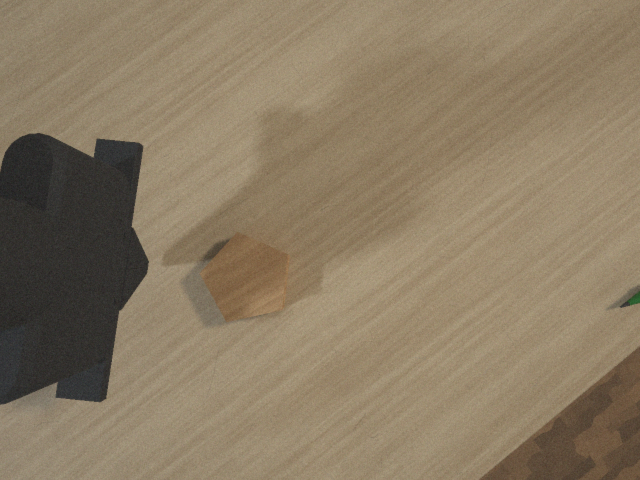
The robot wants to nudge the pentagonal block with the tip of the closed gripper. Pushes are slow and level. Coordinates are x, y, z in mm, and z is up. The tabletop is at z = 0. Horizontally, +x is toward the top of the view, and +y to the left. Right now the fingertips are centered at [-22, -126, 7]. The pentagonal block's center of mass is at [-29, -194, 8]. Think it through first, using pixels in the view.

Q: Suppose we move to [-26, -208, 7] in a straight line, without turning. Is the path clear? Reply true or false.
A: Path of the gripper's tip: [144, 267] to [271, 273]
Height above the table: 7 mm to 7 mm
After 35 mm, a finger hits the pentagonal block at [200, 273].
Answer: false
